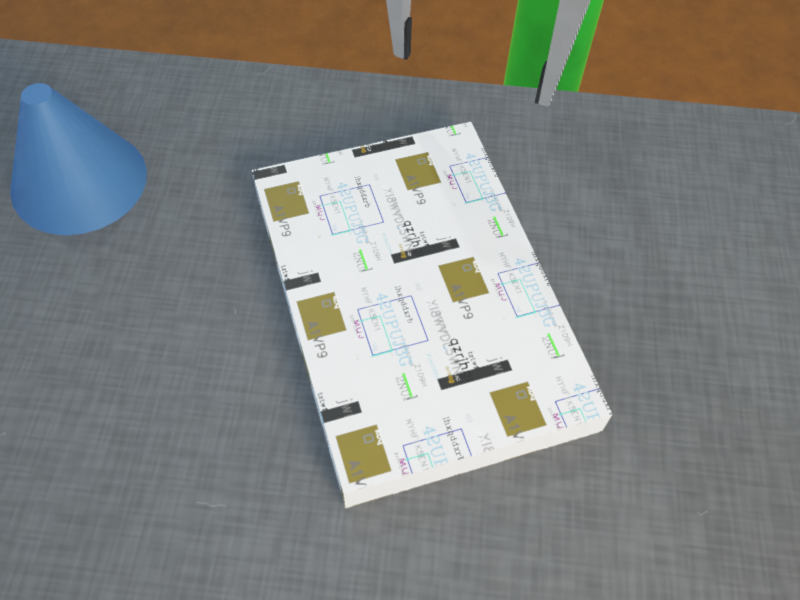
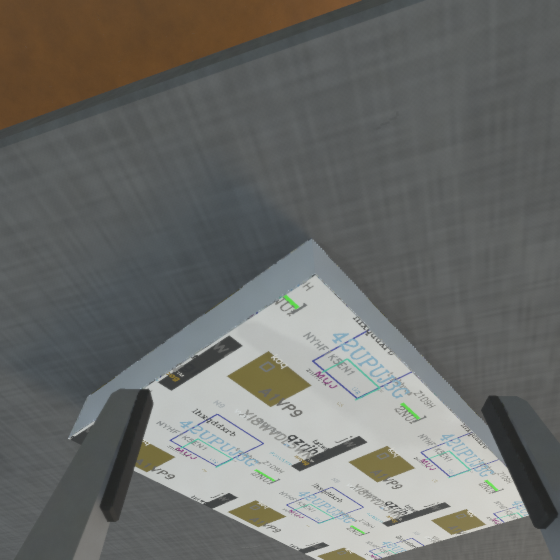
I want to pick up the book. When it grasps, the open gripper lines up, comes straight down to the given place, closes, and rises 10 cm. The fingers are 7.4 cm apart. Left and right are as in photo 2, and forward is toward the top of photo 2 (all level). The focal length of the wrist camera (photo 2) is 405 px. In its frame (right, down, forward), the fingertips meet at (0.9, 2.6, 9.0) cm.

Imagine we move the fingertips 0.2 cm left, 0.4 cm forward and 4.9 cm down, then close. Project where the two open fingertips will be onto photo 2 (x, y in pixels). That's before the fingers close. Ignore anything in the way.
(183, 256) and (418, 261)

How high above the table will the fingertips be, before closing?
1.0 cm

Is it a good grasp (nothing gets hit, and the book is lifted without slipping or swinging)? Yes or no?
No
